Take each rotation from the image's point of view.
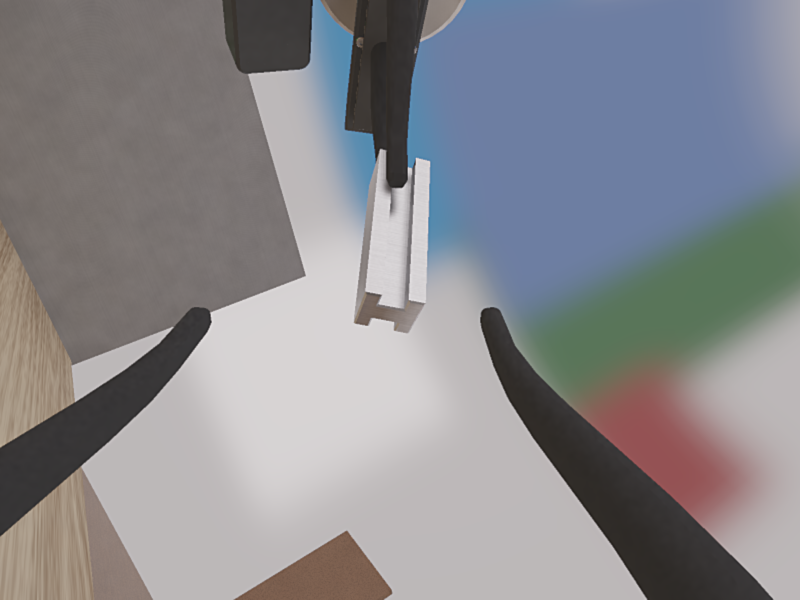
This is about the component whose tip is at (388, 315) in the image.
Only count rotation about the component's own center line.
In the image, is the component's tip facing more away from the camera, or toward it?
toward

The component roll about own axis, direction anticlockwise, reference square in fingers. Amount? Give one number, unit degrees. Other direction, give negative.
-5
